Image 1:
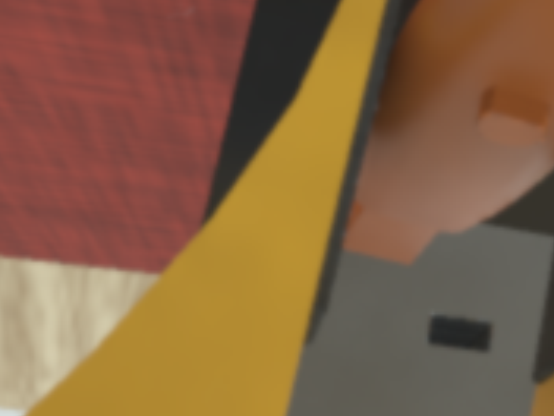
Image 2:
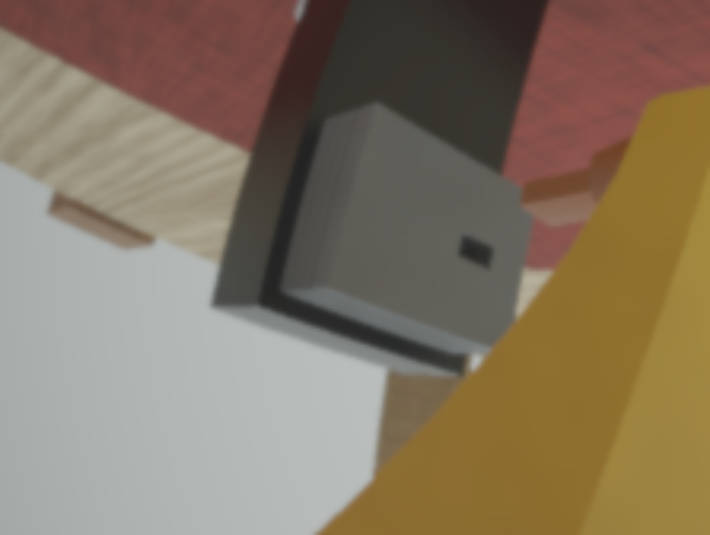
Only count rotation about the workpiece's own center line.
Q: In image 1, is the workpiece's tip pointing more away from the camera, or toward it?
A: Away

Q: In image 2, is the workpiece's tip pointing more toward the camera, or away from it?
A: Away
